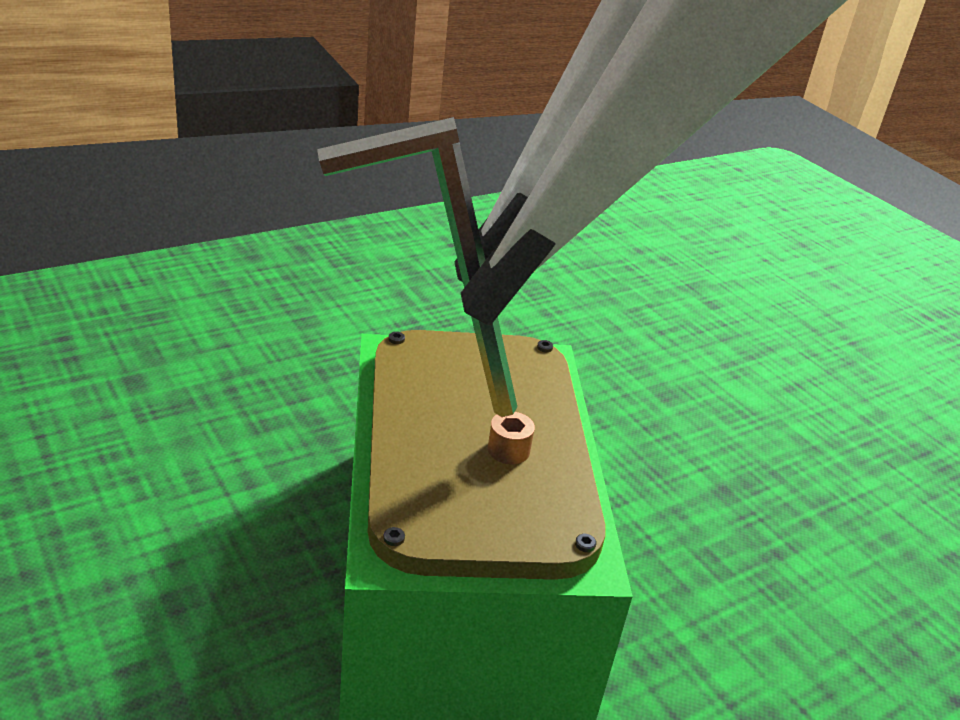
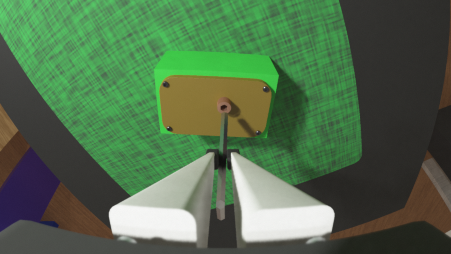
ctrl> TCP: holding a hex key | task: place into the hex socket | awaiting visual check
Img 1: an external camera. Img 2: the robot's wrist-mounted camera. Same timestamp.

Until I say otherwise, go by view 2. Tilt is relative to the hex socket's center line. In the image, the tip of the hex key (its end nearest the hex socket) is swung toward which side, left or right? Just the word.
right

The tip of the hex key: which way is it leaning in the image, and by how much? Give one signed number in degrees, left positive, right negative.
-2°

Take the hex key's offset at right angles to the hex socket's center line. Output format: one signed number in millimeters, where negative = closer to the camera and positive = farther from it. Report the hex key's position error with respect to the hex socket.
2.3

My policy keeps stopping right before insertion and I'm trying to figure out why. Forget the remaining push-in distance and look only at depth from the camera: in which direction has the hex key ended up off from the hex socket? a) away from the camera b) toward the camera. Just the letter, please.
a

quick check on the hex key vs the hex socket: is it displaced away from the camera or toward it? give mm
away from the camera, 2.3 mm

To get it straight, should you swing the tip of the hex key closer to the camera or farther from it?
farther

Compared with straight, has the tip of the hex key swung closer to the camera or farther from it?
closer
